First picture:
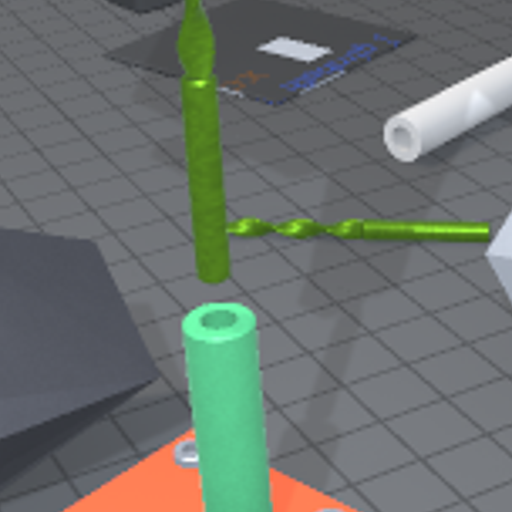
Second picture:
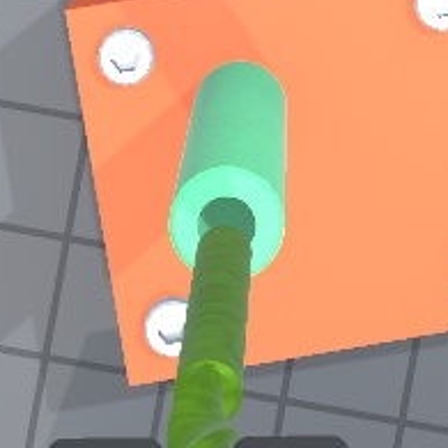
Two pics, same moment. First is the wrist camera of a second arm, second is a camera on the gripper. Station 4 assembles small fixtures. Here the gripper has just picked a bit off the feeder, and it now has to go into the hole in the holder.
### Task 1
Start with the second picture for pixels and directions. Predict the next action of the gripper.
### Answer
It's lined up and straight, so push it straight in.
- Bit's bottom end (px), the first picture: (214, 277)
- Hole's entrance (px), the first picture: (218, 319)
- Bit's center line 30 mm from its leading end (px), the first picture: (196, 53)
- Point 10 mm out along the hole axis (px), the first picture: (212, 250)
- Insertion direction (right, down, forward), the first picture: [-0.01, 0.88, 0.47]
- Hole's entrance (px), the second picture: (226, 225)
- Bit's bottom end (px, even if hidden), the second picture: (224, 251)
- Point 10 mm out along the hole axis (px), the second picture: (221, 268)
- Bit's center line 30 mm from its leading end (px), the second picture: (205, 416)
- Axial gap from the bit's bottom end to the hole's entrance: 6 mm
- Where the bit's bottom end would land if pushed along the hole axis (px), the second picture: (227, 225)
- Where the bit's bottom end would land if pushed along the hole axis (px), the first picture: (218, 319)
